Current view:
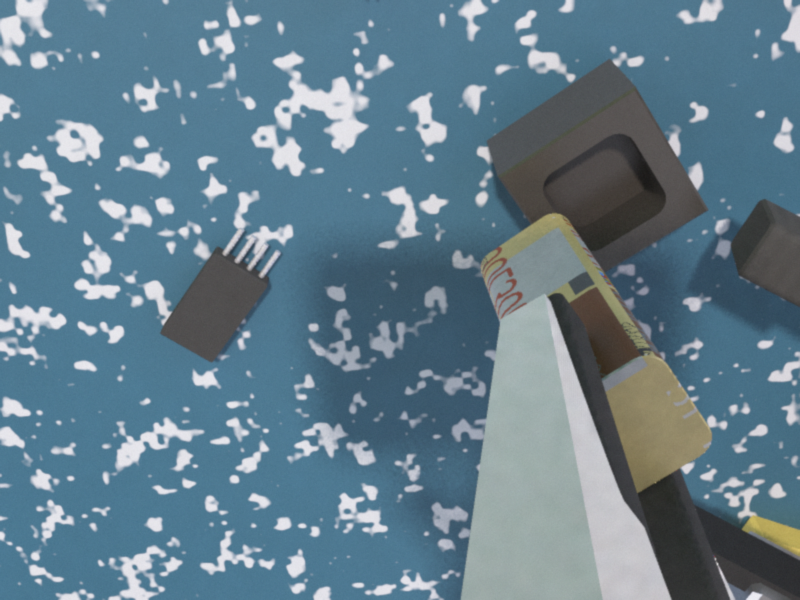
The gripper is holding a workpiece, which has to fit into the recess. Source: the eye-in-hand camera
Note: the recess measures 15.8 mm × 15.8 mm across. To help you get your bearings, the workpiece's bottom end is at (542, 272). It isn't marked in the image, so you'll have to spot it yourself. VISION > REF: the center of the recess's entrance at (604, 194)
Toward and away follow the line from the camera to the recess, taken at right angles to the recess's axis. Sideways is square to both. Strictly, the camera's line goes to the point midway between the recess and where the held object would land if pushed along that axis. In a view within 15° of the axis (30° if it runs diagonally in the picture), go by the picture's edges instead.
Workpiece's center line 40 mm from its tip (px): (614, 409)
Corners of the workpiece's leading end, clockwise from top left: (473, 263), (558, 205), (609, 281), (526, 335)
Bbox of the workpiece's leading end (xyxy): [473, 205, 609, 335]
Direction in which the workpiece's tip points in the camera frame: [-0.06, -0.41, 0.91]
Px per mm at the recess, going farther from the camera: 5.8
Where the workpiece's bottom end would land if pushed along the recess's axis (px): (533, 245)
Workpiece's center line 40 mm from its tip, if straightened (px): (594, 425)
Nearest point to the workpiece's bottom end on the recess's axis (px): (618, 218)

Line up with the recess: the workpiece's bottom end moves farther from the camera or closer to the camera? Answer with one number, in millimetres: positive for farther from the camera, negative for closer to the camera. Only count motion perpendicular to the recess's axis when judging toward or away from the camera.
-3.0

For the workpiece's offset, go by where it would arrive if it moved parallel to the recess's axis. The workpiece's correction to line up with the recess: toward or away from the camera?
Toward

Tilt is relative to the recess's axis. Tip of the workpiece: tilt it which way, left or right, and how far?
4° to the right

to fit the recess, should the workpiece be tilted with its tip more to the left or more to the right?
right

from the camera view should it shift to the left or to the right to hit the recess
to the right

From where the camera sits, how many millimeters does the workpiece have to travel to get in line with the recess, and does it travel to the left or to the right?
13.5 mm, to the right

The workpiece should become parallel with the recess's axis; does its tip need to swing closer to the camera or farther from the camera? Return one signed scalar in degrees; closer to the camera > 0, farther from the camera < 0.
1

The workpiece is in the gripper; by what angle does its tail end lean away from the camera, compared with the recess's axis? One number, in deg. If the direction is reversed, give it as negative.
-1
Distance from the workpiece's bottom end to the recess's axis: 13.8 mm
